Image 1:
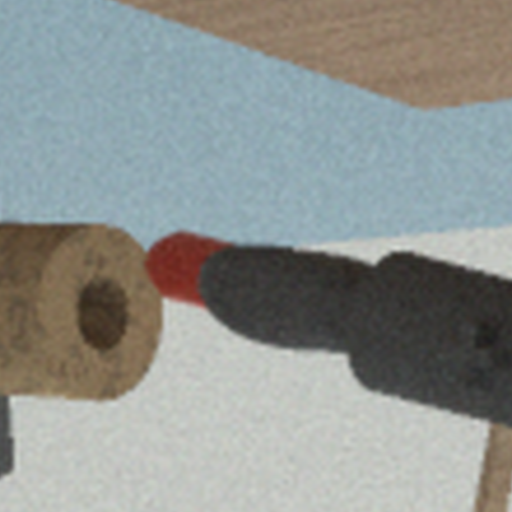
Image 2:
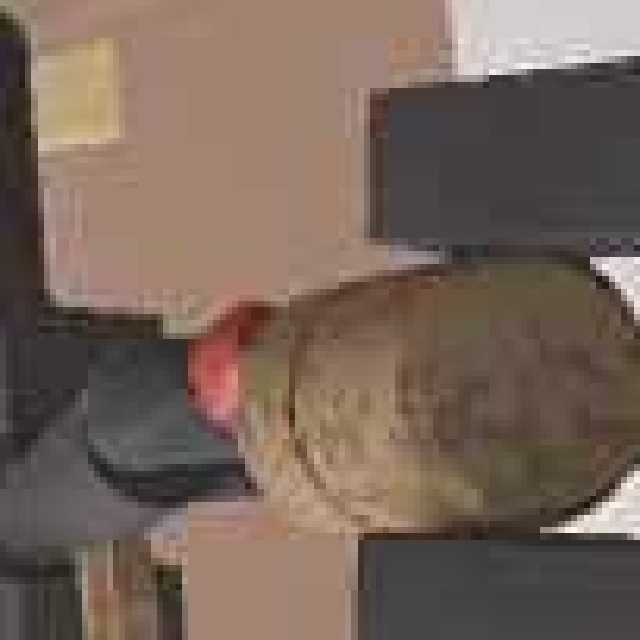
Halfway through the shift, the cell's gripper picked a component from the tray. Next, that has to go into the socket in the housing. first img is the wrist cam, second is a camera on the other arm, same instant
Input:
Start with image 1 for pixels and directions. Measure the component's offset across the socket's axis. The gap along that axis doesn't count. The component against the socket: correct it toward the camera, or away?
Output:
toward the camera
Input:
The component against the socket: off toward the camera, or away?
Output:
away
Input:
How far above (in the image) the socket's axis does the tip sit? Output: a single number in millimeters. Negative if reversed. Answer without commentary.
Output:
4
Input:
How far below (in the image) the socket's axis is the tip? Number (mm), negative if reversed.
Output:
-4
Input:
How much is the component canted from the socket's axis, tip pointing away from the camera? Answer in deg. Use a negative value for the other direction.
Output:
2.8
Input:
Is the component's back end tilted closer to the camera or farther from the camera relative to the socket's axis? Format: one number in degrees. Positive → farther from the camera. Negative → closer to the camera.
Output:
-2.8
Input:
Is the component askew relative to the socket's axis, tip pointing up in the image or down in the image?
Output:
up
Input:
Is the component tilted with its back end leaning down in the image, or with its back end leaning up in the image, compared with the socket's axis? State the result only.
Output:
down
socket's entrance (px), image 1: (103, 313)
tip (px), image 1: (163, 261)
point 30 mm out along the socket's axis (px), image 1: (408, 328)
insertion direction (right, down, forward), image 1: [-0.88, -0.08, 0.47]
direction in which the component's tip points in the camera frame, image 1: [-0.83, -0.25, 0.49]
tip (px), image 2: (270, 339)
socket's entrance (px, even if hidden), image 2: (350, 410)
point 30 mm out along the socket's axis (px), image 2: (179, 434)
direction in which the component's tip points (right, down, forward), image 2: [0.35, -0.21, -0.91]
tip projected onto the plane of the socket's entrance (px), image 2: (289, 335)
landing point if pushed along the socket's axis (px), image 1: (134, 260)
